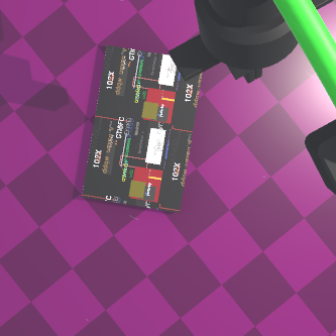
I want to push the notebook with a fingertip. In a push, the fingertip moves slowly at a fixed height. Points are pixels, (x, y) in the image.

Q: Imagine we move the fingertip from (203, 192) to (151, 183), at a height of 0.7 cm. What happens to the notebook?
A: It slides, and turns clockwise by about 20° (seen from above).
